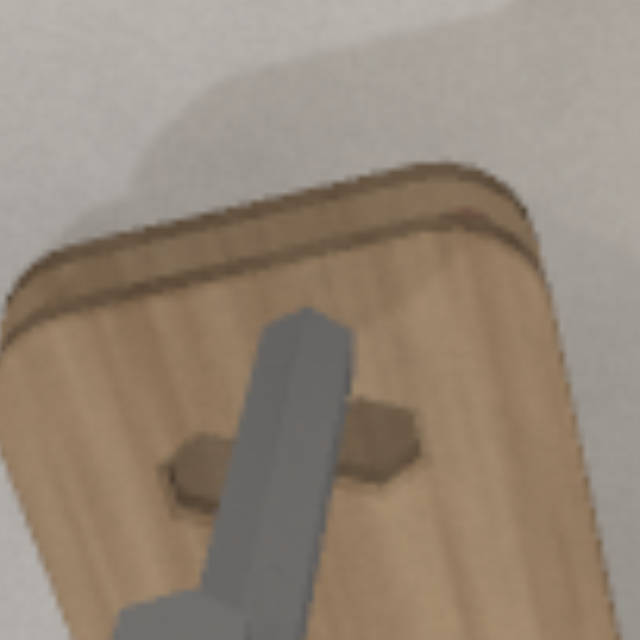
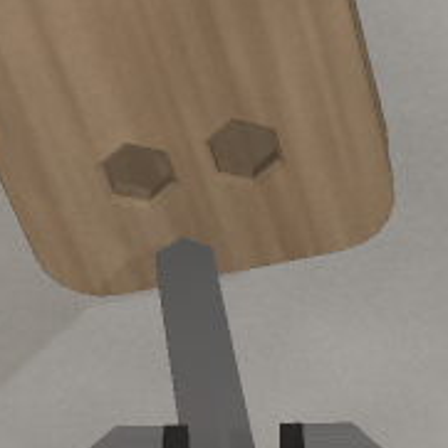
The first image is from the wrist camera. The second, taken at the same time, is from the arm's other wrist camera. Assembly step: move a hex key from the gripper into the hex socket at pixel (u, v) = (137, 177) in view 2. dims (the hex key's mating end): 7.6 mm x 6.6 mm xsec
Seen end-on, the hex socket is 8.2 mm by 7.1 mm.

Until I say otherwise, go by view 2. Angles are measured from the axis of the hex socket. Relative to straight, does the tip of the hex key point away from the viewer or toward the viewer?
away
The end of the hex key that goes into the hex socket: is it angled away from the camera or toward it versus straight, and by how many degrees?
Away from the camera, 7°
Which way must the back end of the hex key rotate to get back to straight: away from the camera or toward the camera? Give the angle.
Away from the camera, 7°
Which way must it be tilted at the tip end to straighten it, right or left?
right
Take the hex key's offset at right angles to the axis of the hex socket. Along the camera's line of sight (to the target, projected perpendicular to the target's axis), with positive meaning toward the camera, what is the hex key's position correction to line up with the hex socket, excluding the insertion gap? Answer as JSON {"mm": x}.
{"mm": 10}
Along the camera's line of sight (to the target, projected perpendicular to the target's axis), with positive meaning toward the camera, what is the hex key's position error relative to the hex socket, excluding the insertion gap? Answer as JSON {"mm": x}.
{"mm": -10}
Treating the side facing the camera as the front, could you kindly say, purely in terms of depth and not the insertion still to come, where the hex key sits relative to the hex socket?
Behind it
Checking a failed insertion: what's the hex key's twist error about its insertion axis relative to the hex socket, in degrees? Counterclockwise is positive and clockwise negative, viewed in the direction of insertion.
-13°
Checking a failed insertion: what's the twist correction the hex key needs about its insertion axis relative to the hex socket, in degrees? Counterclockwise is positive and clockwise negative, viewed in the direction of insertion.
13°
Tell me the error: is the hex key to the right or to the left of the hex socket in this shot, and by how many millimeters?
To the right, 6 millimeters
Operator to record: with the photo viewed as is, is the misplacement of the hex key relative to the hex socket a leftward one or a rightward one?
Rightward
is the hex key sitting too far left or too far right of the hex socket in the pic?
too far right
